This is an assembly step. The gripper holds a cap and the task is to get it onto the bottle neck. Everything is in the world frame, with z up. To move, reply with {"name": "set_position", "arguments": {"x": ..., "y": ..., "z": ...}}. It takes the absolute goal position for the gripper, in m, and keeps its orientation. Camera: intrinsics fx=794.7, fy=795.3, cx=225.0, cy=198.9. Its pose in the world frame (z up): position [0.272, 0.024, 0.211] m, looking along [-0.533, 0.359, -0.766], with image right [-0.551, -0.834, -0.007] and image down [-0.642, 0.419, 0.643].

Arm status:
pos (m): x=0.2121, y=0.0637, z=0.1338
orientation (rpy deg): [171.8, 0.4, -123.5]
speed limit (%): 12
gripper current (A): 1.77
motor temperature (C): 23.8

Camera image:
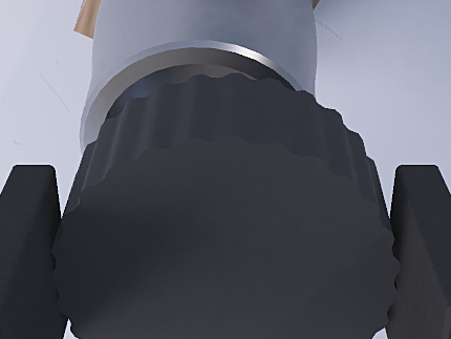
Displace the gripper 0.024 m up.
{"name": "set_position", "arguments": {"x": 0.2121, "y": 0.0637, "z": 0.1578}}
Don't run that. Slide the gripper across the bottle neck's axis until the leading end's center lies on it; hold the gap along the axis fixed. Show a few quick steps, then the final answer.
Now at x=0.2121, y=0.0637, z=0.1338
Move by x=0.0032, y=0.0028, z=0.0000
x: 0.2121 + 0.0032 = 0.2153
y: 0.0637 + 0.0028 = 0.0665
z: 0.1338 + 0.0000 = 0.1338
=> {"name": "set_position", "arguments": {"x": 0.2153, "y": 0.0665, "z": 0.1338}}
